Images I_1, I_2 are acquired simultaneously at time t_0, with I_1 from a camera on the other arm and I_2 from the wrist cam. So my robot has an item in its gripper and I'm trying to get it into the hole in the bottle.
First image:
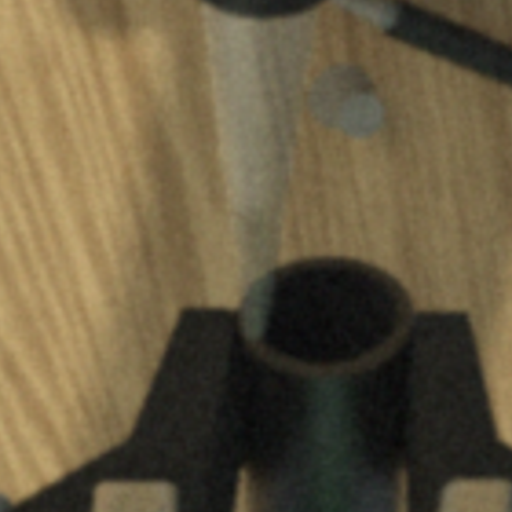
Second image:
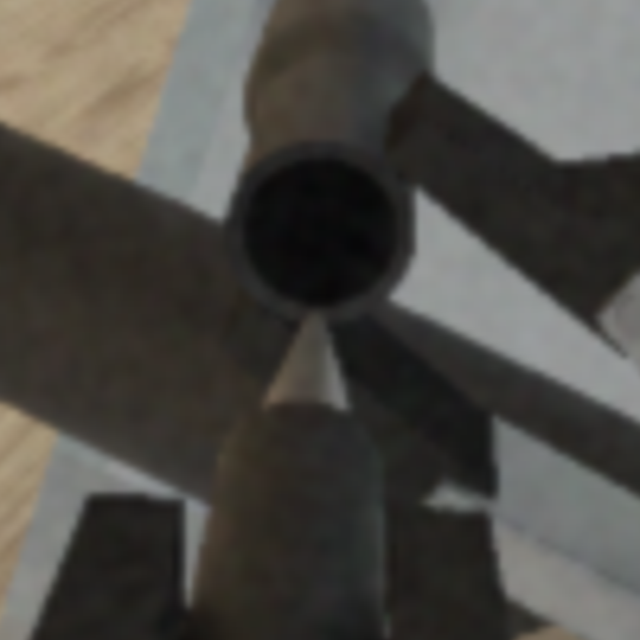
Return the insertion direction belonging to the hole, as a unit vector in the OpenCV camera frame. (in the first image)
[-0.07, 0.86, 0.51]
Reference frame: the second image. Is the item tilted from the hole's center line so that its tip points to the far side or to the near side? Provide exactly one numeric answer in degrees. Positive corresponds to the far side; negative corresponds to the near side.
2
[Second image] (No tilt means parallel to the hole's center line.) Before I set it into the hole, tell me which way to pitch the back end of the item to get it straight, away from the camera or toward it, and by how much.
Away from the camera by 2°
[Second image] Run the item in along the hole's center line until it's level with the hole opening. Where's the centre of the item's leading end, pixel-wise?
(315, 317)
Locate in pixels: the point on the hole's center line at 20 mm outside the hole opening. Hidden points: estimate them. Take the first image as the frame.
(327, 160)
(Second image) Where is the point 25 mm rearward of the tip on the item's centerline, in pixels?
(305, 411)
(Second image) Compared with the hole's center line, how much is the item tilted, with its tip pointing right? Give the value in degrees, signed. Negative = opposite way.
-1
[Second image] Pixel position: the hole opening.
(320, 232)
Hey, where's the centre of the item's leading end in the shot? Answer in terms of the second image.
(314, 324)
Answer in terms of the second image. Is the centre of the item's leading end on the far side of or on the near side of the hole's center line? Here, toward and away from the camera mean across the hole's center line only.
far side
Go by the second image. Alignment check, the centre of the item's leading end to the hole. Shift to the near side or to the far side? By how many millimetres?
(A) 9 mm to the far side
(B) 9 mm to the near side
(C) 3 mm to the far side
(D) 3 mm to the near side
B
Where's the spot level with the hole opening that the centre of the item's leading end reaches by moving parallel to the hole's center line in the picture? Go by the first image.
(255, 346)
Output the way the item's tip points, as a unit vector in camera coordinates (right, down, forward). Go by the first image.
[-0.11, 0.86, 0.49]
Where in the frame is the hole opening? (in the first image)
(326, 312)
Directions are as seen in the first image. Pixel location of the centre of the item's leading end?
(254, 331)
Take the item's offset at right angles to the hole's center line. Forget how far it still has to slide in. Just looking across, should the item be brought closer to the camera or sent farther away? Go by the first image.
farther away
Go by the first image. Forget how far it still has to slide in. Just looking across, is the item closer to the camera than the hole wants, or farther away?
closer
